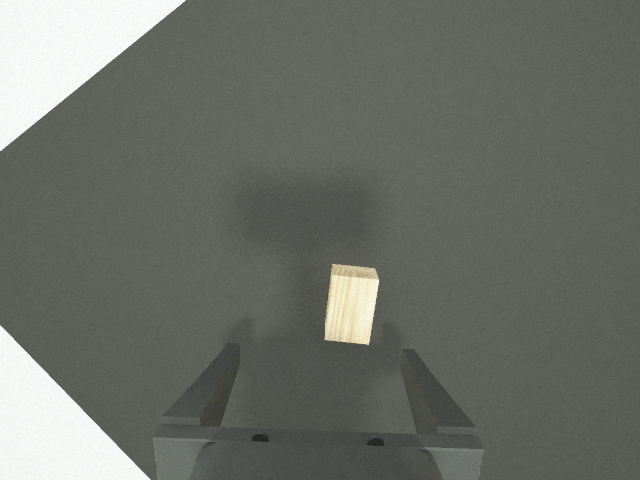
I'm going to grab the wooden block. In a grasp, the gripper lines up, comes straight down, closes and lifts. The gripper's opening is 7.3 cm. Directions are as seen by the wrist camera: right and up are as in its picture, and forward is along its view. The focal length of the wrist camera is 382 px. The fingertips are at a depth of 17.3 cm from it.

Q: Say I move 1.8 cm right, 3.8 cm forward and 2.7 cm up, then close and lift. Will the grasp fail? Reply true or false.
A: false
